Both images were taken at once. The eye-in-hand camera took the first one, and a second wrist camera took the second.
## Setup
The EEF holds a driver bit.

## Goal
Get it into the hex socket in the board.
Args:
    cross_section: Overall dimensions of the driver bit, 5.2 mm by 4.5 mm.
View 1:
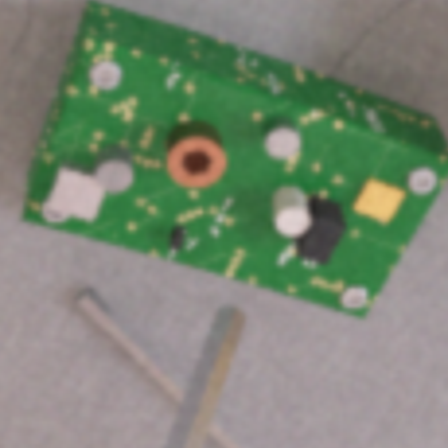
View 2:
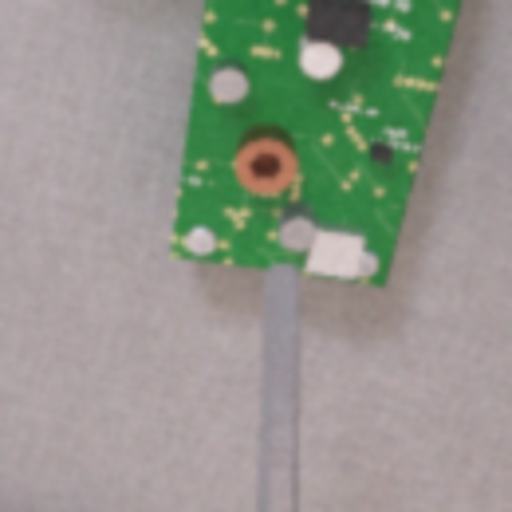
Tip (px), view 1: (230, 316)
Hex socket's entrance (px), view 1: (196, 163)
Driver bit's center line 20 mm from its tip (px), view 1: (203, 391)
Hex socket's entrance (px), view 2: (266, 167)
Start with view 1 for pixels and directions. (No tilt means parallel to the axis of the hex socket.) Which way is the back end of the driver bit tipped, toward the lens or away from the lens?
Toward the lens
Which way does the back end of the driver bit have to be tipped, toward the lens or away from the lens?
Away from the lens
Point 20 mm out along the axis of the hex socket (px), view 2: (265, 222)
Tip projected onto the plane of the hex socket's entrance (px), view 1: (213, 178)
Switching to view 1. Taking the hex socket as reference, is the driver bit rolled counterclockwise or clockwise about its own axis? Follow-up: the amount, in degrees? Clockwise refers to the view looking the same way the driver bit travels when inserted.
Can't tell exactly from this view: probably between 22.0 deg clockwise and 9.0 deg counterclockwise. I'd look again from closer, or from another side.
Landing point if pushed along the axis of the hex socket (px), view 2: (281, 147)
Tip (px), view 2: (283, 273)
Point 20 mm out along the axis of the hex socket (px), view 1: (202, 222)
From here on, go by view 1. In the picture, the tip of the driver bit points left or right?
right
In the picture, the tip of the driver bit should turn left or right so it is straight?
left
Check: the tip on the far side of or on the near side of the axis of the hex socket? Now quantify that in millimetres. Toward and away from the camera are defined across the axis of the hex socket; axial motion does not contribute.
Far side, 3.6 mm
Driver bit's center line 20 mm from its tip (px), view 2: (280, 386)
